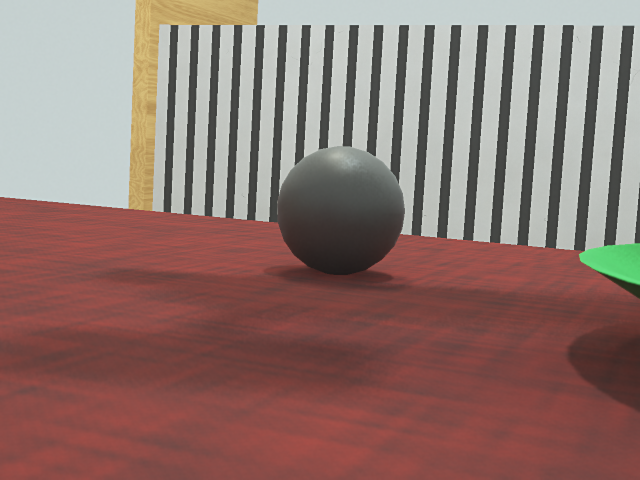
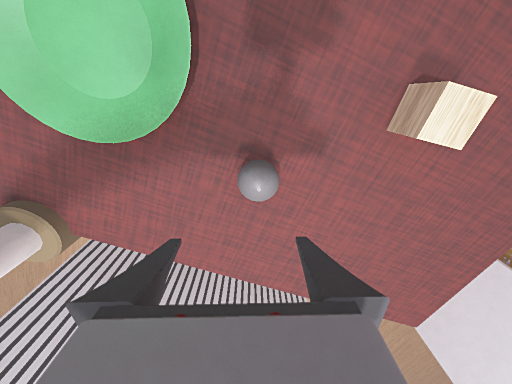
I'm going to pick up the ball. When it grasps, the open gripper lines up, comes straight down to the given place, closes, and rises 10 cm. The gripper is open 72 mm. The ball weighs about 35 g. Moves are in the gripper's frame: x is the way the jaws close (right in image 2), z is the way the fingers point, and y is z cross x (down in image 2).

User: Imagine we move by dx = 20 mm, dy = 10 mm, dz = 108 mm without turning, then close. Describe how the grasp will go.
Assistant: It's held firmly, and lifts cleanly.

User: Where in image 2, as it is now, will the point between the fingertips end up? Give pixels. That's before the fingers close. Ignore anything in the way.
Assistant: (262, 185)

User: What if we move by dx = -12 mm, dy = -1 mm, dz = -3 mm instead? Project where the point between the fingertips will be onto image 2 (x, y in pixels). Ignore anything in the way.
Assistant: (218, 241)

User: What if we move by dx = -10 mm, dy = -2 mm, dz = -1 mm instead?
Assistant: (222, 238)

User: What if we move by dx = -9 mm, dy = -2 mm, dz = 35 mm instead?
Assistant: (230, 208)

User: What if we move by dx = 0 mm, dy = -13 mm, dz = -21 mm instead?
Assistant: (235, 245)
